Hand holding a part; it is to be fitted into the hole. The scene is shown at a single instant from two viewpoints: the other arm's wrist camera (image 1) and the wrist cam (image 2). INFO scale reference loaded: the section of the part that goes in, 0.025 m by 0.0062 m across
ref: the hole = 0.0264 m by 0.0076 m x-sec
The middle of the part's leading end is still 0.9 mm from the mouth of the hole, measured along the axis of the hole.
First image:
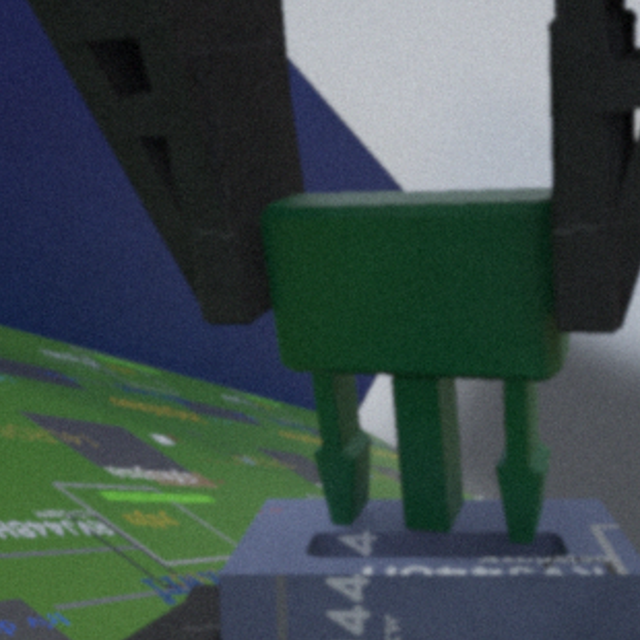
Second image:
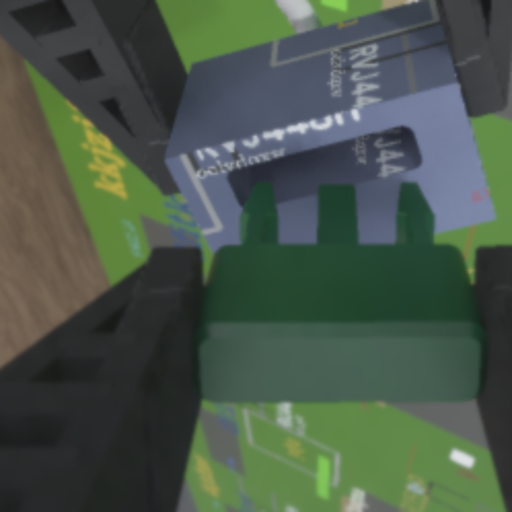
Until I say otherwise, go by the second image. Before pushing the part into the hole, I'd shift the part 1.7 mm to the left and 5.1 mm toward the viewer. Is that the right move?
Not yet. Tilt the part's rear end 14° away from the viewer, pivoting on its leading end. Twist it 18° anticlockwise, as seen from its rear end. Then make that move, and push it straight in.
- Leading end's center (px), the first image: (435, 519)
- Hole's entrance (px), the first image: (436, 543)
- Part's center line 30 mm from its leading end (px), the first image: (413, 250)
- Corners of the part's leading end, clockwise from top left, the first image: (350, 496), (542, 514), (532, 545), (330, 524)
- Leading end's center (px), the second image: (336, 202)
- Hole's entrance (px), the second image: (324, 169)
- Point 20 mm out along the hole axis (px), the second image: (322, 278)
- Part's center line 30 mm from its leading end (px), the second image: (339, 336)
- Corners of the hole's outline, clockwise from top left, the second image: (223, 171), (411, 123), (425, 166), (242, 212)
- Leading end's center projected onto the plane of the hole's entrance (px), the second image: (336, 198)
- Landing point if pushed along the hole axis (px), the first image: (435, 526)
